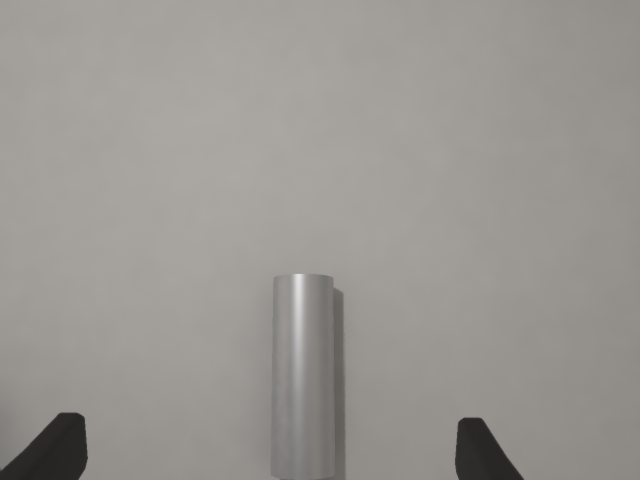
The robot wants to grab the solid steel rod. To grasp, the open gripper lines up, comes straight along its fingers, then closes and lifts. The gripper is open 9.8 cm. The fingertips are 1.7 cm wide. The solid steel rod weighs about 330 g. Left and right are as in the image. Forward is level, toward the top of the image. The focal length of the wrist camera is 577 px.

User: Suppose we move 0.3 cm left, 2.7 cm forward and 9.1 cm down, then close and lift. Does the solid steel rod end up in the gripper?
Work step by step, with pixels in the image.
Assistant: Open fingertips: [165, 348] and [394, 351]
Their height above the table: 1.0 cm
Way in: clear.
The fingers overlap it by 2.2 cm from their tips.
Width at the pads: 2.5 cm
Once gripped, the pads press on it head-on.
Weight: about 330 g
Center of mass: [303, 372]
The pads can hold that.
Answer: Yes

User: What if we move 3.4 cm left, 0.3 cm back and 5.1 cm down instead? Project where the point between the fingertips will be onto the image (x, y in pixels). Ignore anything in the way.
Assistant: [183, 433]

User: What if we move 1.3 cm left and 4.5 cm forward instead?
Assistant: [229, 272]

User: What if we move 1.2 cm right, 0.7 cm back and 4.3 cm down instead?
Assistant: [314, 446]

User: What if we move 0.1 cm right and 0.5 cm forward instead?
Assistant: [275, 423]

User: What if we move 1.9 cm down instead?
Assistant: [276, 432]

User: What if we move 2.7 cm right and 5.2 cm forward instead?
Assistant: [370, 248]
